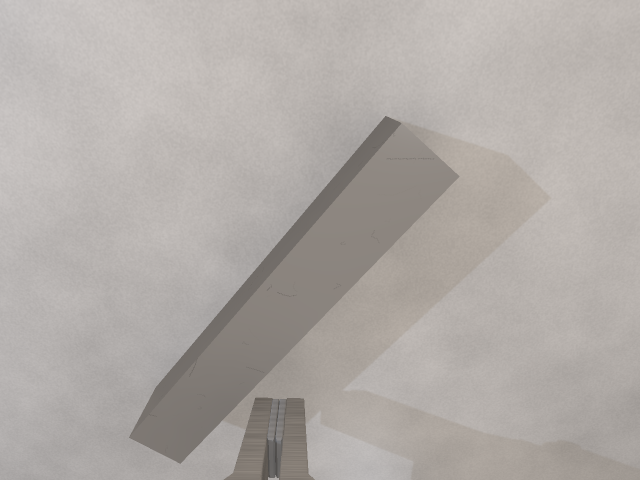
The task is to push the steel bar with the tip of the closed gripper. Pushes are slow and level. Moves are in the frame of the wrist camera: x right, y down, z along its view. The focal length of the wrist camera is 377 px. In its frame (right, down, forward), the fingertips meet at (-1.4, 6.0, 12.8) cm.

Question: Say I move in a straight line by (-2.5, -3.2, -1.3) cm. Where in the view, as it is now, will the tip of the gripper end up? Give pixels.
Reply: (194, 333)

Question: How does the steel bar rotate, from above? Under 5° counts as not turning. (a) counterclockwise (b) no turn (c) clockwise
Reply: c
